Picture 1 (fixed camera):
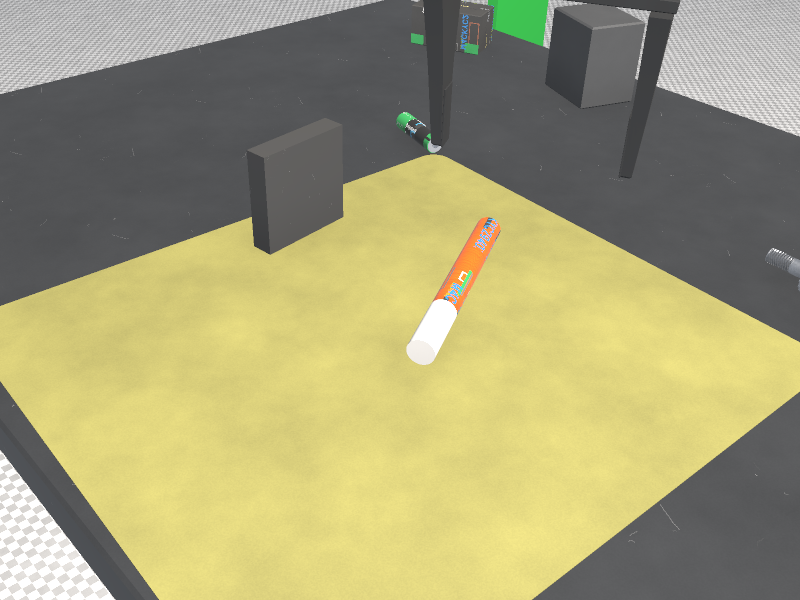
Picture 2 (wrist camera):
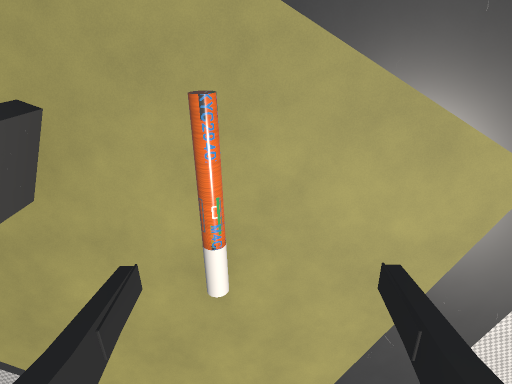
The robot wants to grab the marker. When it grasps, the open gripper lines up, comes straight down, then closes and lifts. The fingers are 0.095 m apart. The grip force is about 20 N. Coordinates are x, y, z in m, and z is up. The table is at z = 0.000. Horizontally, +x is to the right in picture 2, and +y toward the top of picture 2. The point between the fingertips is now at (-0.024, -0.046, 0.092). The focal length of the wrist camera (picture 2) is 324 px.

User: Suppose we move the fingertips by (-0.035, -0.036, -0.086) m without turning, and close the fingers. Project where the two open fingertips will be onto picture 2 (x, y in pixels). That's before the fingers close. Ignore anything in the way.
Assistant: (141, 237) and (278, 236)

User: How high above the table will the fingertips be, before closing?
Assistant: 0.006 m

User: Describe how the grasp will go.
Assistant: It's held firmly, and lifts cleanly.
